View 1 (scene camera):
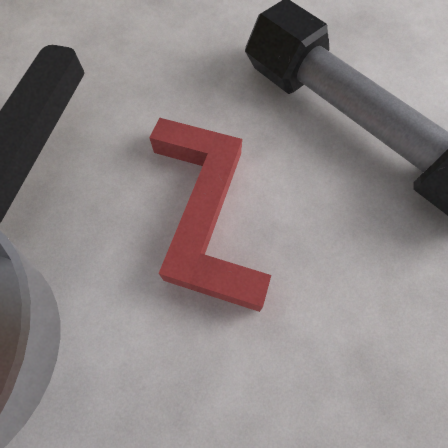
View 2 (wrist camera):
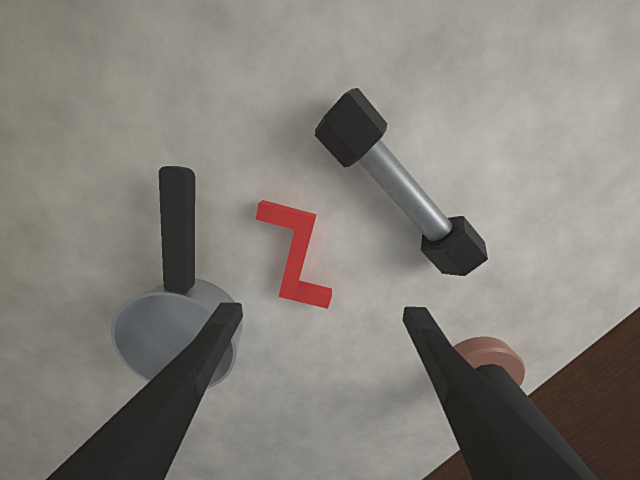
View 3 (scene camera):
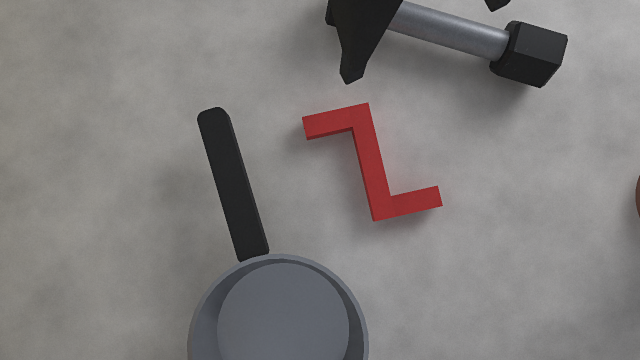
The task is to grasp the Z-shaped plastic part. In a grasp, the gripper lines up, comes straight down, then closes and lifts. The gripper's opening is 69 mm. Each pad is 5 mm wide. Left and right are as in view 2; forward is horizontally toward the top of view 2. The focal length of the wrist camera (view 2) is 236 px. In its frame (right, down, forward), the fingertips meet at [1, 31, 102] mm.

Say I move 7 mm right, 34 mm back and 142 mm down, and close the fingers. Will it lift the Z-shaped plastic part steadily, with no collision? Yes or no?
No
